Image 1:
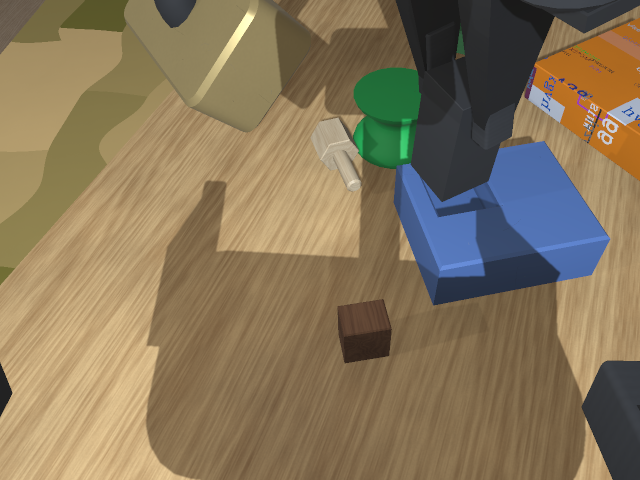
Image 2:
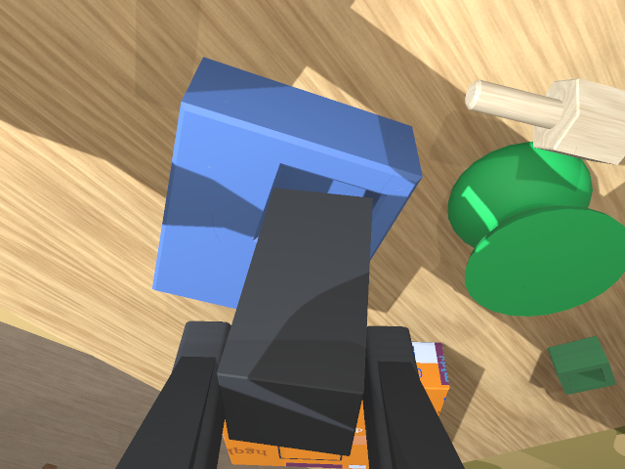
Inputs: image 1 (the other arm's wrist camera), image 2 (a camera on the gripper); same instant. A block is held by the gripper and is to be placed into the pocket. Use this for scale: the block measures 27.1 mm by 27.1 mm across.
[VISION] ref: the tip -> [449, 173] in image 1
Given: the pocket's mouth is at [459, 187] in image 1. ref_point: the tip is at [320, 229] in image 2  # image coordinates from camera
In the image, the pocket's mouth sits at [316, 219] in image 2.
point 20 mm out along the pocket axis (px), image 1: [464, 158]
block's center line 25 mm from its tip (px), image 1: [457, 136]
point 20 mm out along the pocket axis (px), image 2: [314, 265]
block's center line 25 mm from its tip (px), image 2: [309, 294]
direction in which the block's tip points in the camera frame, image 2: [0.12, -0.67, 0.74]
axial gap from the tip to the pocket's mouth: 12 mm
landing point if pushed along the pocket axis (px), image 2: [321, 202]
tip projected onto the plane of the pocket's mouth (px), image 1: [445, 190]
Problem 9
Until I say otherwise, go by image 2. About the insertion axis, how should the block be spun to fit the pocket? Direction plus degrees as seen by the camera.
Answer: CW 16°
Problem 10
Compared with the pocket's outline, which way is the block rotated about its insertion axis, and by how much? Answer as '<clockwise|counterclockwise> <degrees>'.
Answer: counterclockwise 16
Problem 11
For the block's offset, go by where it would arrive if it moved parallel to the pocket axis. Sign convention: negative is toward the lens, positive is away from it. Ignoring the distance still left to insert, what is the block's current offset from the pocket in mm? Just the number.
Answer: -7
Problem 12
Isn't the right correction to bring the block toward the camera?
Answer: No
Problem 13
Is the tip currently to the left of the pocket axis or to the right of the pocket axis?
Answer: right
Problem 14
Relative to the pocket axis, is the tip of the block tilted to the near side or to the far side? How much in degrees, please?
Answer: far side, 1 degree
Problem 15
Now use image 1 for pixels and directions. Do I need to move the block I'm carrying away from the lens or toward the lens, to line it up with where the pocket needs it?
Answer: I need to move it away from the lens.
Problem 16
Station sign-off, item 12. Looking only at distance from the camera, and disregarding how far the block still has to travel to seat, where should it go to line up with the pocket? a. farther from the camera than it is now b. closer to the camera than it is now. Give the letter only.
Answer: a
